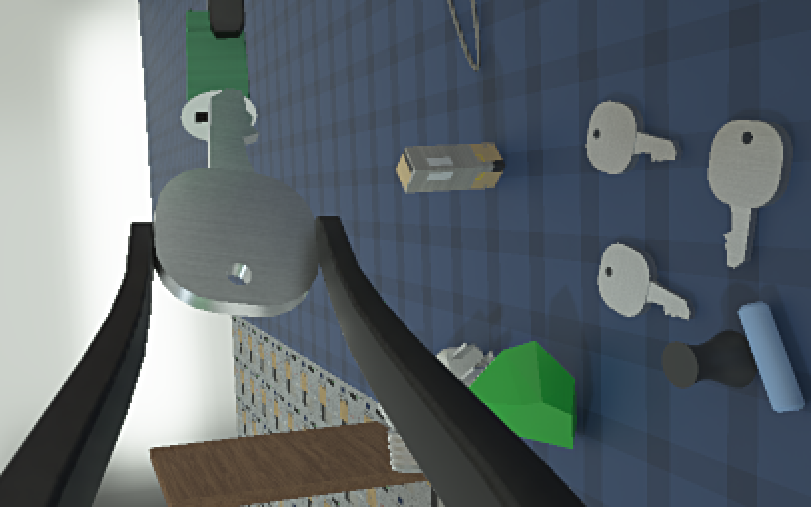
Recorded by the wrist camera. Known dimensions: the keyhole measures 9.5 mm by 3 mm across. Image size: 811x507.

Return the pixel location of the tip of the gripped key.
(232, 94)
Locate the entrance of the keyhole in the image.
(218, 116)
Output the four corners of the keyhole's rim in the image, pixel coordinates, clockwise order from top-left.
(194, 112), (242, 111), (242, 121), (194, 122)
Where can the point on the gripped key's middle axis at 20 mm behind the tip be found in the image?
(234, 176)
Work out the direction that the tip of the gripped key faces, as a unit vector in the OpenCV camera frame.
[0.00, -0.82, 0.57]
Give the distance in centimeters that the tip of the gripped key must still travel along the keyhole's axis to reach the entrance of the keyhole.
0.37 cm
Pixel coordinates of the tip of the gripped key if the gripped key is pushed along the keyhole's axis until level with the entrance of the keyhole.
(231, 79)
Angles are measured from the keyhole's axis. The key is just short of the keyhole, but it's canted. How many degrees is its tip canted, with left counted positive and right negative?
-2°
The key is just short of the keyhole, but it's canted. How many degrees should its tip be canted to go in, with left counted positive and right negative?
+2°
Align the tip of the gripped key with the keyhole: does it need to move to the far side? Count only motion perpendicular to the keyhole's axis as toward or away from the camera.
yes
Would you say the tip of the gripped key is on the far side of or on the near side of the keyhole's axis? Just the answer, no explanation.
near side
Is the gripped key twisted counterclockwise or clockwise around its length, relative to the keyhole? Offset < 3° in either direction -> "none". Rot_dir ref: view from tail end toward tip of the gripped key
clockwise
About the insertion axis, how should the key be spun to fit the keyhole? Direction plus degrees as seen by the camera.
CCW 11°
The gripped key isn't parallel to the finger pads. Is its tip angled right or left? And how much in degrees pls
2° right
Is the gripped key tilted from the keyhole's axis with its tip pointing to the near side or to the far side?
far side
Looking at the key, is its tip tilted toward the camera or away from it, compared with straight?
away
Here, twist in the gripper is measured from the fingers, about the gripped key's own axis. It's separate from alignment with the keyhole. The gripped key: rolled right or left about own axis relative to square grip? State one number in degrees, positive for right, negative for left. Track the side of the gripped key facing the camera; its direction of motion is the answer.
11
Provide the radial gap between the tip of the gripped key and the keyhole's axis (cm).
1.06
